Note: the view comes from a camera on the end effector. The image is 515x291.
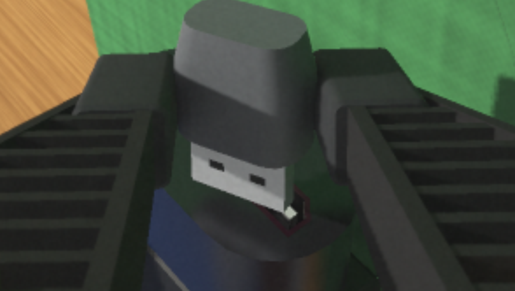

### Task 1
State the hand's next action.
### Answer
Swing the held HDMI connector's rear end 14.2° toward the camera, pivoting on its tip. Twist it 21.0° clockwise, as seen from its rear end. Move the held HDMI connector 3.0 mm right and 3.2 mm away from the camera. Then guide it straight in.
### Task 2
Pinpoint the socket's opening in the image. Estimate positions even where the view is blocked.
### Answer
[266, 187]
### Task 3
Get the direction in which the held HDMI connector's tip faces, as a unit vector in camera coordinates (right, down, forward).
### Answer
[0.04, 0.83, 0.55]
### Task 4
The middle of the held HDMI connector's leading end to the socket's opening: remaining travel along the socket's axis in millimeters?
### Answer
4.4 mm
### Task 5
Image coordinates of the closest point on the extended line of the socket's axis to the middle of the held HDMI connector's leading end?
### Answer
[267, 168]
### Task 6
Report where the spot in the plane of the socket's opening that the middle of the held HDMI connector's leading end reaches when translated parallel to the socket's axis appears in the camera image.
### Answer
[244, 205]
